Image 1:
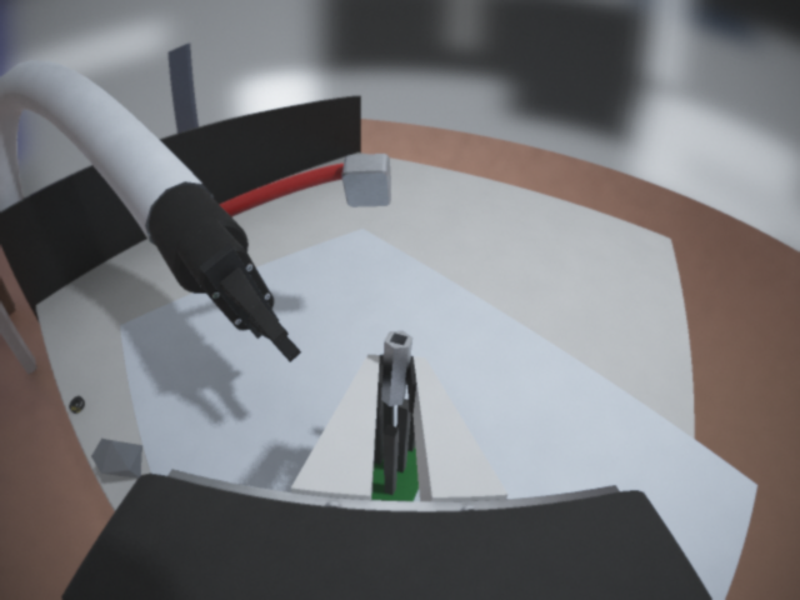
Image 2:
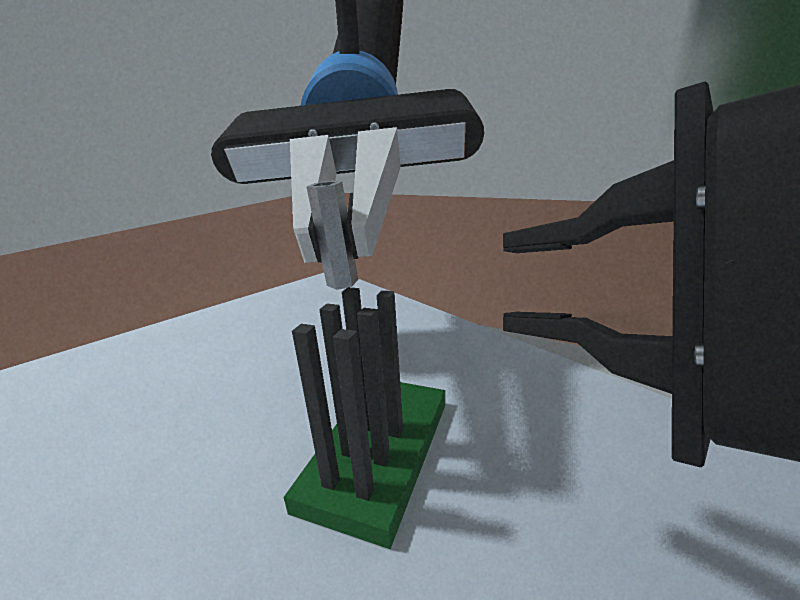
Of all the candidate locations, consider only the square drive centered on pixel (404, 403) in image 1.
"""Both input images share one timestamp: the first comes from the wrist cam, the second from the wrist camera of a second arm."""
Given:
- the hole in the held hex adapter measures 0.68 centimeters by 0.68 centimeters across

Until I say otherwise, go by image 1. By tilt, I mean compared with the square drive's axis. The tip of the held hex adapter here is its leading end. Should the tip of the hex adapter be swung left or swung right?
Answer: It should be swung right.
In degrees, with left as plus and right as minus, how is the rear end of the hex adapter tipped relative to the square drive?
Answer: -3°
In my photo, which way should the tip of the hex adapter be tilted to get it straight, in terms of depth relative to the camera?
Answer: Away from the camera
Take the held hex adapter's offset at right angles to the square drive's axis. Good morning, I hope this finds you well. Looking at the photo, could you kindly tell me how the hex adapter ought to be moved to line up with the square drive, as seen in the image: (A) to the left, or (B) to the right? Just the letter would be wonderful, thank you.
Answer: B
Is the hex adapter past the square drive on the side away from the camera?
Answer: No
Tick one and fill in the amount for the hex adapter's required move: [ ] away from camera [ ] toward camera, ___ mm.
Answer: Away from camera, 3 mm
